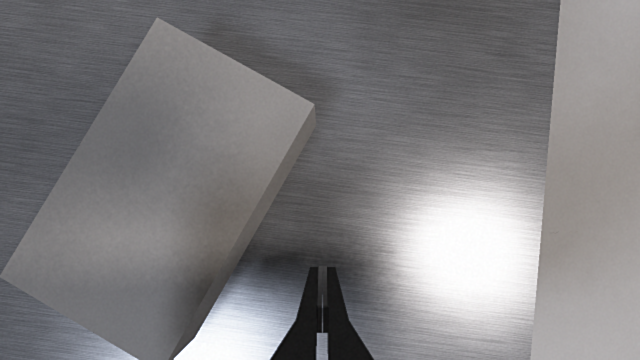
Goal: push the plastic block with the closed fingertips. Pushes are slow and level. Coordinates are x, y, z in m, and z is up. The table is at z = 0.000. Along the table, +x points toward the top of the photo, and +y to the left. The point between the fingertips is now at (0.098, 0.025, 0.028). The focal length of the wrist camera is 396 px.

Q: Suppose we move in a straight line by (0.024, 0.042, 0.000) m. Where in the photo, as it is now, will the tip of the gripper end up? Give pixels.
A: (206, 209)

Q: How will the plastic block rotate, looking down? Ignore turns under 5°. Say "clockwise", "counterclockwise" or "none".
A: none
